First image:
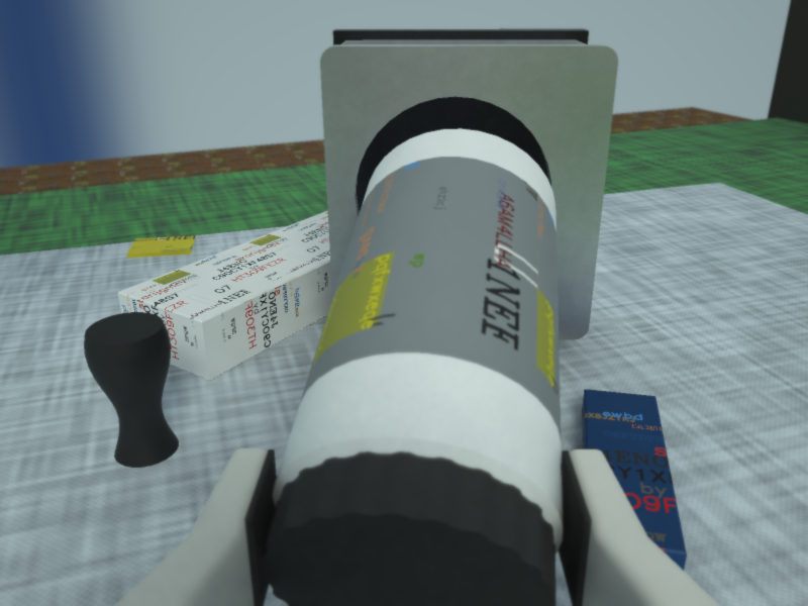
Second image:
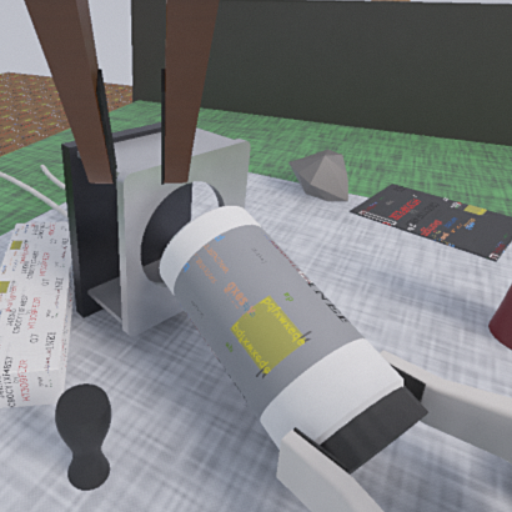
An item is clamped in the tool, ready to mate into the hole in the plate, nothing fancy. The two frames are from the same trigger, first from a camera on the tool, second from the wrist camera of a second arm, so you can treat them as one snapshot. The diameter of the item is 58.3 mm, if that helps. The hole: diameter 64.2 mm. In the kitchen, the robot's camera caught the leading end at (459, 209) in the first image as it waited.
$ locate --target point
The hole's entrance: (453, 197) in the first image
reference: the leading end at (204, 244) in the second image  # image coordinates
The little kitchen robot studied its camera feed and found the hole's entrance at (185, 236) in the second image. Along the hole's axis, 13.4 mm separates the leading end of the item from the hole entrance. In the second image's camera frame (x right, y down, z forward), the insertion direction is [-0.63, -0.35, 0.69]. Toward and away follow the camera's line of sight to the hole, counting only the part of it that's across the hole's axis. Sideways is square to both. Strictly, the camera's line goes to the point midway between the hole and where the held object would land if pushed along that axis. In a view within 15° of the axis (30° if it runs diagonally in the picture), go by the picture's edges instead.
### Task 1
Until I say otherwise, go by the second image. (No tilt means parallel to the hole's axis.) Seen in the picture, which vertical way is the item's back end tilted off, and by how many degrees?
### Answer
Down, 19°
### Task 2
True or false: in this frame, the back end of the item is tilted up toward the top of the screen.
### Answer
False
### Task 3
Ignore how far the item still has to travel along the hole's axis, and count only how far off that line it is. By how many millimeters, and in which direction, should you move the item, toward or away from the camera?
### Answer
1.1 mm toward the camera
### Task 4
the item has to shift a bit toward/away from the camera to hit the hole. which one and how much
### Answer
toward, 1.1 mm
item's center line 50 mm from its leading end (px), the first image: (443, 323)
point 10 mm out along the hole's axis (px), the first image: (454, 206)
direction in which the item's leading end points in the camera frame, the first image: [0.13, -0.68, 0.72]
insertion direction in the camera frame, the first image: [0.01, -0.41, 0.91]
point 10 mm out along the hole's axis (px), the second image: (197, 243)
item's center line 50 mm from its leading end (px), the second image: (260, 315)
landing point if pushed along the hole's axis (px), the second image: (187, 235)
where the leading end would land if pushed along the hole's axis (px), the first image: (457, 197)
